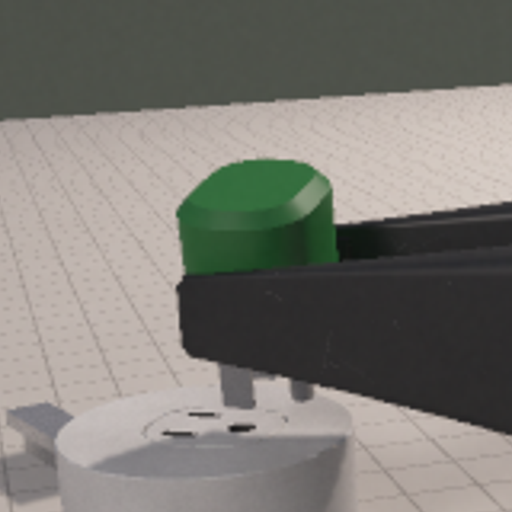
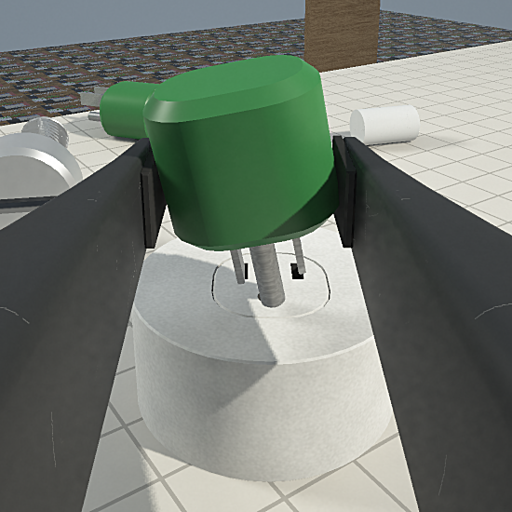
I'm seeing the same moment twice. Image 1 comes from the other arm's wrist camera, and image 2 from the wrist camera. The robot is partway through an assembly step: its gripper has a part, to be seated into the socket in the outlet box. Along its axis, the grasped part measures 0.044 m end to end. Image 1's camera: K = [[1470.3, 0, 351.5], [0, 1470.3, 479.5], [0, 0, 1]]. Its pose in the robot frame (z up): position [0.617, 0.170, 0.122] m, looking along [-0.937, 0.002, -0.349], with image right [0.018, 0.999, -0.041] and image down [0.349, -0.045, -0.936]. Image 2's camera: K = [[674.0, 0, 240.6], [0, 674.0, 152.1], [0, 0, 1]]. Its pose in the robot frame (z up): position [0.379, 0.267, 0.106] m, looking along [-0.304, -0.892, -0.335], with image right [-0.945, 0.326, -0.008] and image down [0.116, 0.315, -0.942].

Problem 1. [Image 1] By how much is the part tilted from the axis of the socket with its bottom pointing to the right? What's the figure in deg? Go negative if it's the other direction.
2

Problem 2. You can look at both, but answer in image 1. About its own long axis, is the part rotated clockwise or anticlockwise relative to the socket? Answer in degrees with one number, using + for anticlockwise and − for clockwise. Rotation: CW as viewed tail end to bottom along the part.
0

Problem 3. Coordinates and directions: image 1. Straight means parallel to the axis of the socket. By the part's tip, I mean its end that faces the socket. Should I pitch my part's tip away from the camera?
No.

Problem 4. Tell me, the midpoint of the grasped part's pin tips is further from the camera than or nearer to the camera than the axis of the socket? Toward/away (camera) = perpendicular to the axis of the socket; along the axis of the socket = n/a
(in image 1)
nearer

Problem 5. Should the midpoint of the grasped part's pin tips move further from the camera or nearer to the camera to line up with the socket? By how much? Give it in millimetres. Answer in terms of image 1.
further, 5.5 mm

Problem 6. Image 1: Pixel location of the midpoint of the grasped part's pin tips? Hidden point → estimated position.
x=275, y=395

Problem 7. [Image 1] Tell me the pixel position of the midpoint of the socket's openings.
x=215, y=426

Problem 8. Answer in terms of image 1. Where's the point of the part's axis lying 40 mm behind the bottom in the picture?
x=255, y=205

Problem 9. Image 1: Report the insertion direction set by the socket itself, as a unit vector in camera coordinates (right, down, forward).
[0.04, 0.94, 0.35]

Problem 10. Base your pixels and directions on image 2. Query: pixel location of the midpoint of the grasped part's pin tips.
x=272, y=285

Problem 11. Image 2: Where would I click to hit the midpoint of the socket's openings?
x=270, y=282

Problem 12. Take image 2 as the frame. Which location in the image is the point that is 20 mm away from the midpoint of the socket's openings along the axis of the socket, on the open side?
x=270, y=200

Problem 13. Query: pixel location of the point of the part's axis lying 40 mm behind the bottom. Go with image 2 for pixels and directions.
x=232, y=99

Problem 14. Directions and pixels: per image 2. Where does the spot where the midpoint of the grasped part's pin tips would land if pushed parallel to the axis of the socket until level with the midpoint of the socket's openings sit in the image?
x=272, y=316

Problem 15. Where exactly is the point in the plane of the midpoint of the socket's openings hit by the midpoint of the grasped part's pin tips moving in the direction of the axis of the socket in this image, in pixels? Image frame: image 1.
x=277, y=430

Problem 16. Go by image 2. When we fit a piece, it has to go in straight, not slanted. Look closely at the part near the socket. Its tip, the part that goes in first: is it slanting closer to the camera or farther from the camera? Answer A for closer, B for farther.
B

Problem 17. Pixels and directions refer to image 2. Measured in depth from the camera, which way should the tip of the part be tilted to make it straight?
Toward the camera

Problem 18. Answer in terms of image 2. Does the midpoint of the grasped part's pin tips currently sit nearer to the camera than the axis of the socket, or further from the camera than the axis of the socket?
nearer

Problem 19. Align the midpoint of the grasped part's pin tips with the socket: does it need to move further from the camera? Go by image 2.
yes
